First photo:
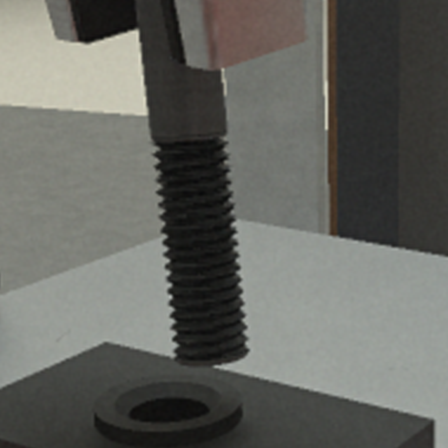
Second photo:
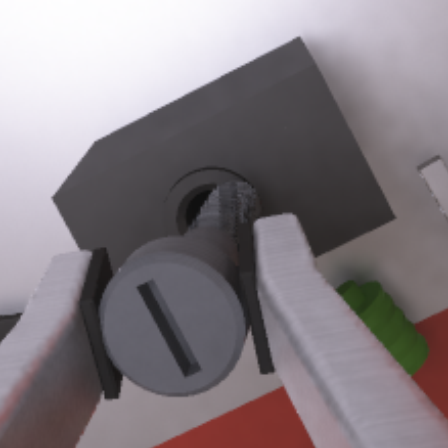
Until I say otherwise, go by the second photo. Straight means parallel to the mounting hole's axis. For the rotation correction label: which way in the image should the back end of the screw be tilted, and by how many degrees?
Right, 8°

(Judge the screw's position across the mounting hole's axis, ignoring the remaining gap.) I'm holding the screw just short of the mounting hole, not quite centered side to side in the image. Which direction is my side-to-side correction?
Leftward.

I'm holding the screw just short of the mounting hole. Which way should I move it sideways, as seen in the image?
Left.

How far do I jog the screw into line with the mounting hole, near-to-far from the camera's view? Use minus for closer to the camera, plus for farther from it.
+5.9 mm

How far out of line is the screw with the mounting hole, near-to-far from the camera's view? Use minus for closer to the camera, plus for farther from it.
-5.9 mm
